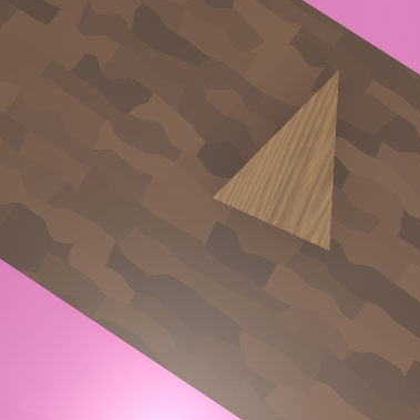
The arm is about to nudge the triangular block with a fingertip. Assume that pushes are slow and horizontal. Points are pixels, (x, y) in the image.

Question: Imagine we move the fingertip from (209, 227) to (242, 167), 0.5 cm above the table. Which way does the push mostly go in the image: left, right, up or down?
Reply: up

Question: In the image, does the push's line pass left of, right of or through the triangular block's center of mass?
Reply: Left of it

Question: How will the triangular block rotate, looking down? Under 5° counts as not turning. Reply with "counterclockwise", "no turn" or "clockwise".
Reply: clockwise
